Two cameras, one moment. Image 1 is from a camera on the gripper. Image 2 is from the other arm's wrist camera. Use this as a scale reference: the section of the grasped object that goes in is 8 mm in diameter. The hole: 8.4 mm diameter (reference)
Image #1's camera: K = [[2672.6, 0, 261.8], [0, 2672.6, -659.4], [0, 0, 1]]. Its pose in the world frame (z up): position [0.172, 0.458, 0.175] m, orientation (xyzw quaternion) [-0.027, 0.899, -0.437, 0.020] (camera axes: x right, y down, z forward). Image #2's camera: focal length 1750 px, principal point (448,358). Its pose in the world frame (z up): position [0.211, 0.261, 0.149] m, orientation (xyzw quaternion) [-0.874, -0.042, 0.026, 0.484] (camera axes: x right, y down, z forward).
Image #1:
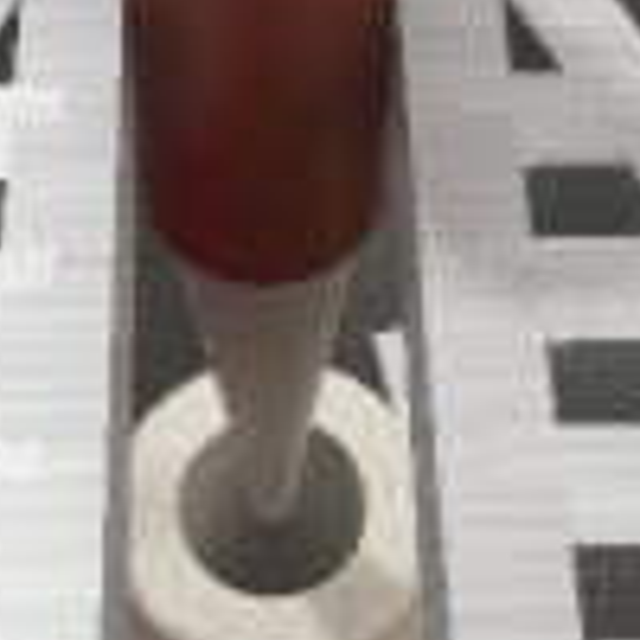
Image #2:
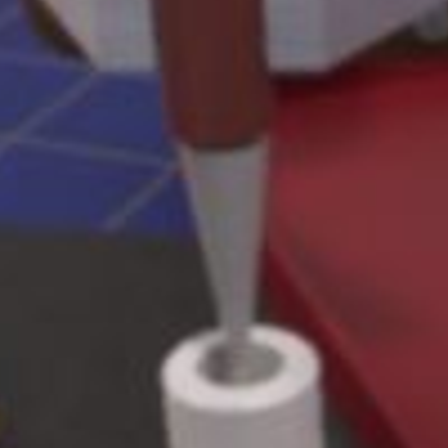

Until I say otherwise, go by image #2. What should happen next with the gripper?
It's lined up and straight, so slide it straight in.
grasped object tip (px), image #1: (272,505)
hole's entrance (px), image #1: (272,503)
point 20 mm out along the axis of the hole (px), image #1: (267,241)
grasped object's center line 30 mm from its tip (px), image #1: (262,87)
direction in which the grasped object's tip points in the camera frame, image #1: [0.01, 0.79, 0.62]
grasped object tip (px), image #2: (240,361)
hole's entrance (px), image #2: (240,364)
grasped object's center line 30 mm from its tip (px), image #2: (216,61)
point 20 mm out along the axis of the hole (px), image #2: (224,170)
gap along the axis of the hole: 0.2 mm
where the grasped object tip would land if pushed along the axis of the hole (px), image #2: (240,363)
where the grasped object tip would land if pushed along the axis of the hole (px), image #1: (272,507)
